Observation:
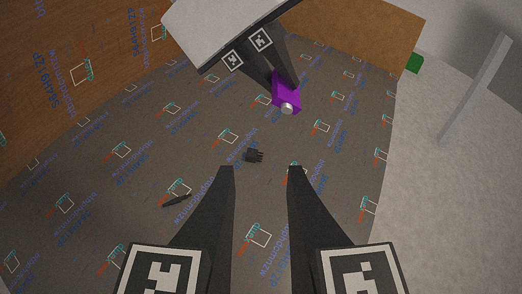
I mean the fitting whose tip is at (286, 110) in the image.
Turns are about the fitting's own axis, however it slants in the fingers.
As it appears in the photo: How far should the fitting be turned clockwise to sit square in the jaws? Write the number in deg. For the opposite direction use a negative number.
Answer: 16.7
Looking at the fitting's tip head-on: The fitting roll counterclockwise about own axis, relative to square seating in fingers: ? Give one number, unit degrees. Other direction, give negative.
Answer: 16.7
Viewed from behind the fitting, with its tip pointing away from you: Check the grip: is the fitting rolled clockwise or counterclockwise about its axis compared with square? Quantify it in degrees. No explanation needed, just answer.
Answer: clockwise, 16.7°
